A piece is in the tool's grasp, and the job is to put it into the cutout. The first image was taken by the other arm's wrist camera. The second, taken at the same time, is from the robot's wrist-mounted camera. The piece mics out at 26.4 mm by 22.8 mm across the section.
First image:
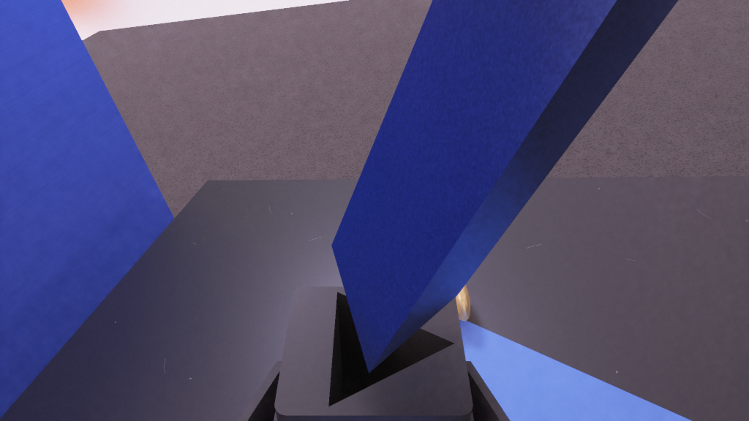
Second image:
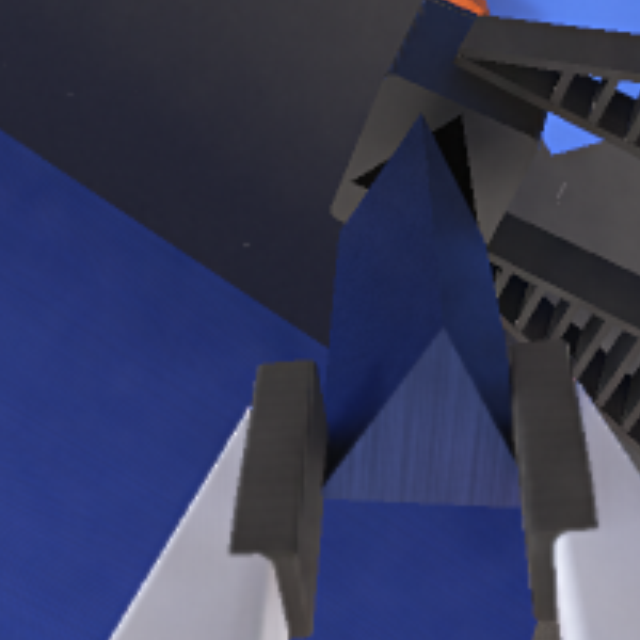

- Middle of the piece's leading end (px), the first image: (387, 300)
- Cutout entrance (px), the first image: (373, 343)
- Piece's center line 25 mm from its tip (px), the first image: (441, 209)
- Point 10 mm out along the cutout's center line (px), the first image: (373, 308)
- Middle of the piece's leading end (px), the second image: (415, 196)
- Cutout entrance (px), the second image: (430, 180)
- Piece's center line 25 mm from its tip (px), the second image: (418, 248)
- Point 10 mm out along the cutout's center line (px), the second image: (419, 209)
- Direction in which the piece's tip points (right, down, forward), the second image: [-0.02, -0.44, 0.90]
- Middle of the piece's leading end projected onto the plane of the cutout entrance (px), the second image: (427, 166)
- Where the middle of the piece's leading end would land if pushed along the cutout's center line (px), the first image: (386, 336)

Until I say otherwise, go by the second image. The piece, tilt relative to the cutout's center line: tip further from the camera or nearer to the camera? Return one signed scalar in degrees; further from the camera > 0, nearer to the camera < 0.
18

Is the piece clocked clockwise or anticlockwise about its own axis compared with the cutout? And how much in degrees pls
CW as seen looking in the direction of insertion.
18° anticlockwise

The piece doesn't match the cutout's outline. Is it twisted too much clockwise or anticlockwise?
anticlockwise

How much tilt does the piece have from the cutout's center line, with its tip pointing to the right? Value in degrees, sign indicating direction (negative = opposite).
-8

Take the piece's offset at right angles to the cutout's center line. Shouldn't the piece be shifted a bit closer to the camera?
No

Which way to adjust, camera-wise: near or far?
Far.
